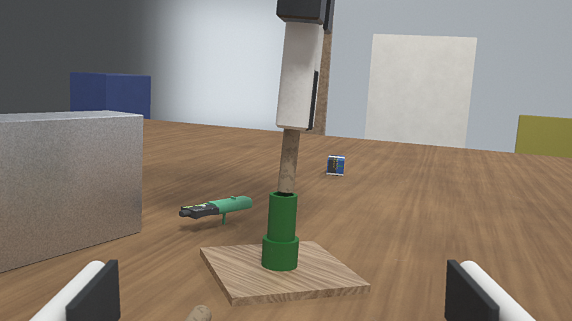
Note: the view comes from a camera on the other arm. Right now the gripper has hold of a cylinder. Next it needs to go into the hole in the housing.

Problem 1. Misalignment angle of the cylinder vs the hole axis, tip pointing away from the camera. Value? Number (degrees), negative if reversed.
-2.8
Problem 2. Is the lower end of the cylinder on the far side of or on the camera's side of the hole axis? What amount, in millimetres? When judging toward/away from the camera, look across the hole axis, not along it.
3.7 mm to the far side
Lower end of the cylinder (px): (285, 191)
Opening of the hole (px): (283, 194)
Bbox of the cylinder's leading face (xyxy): [277, 190, 293, 193]
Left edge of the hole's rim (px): (273, 193)
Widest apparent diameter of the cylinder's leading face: 17 px
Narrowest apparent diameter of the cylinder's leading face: 3 px
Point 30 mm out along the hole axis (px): (287, 129)
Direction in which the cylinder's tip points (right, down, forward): [-0.10, 0.99, 0.11]
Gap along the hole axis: 0.4 mm
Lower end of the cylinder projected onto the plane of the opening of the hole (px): (285, 192)
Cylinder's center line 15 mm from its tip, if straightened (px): (287, 160)
